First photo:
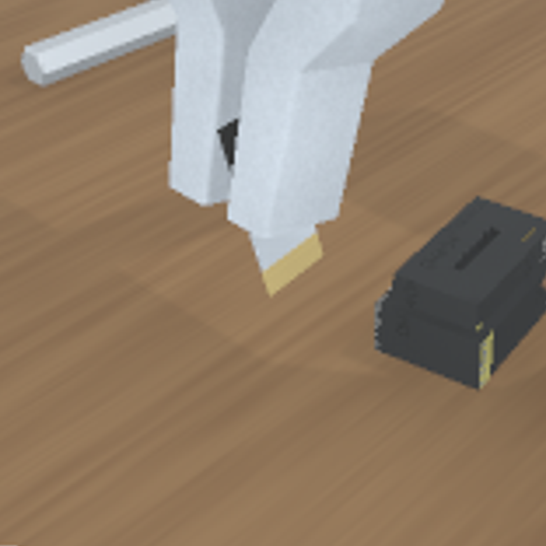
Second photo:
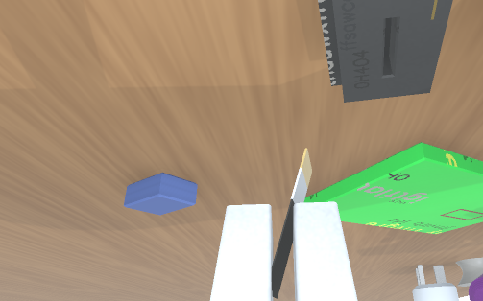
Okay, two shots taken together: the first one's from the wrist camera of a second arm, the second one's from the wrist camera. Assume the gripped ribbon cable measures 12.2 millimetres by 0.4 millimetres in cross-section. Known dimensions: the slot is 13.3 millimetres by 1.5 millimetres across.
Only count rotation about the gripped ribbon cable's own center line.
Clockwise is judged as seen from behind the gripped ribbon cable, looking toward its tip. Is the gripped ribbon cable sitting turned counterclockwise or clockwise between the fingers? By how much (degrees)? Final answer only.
Counterclockwise, 8°
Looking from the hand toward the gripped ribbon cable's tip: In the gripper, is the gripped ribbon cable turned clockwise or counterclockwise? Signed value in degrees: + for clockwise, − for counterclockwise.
-8
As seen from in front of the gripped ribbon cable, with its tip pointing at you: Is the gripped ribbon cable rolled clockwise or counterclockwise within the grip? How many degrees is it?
Clockwise, 8°
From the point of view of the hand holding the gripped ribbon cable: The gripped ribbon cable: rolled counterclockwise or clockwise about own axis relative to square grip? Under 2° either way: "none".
Counterclockwise
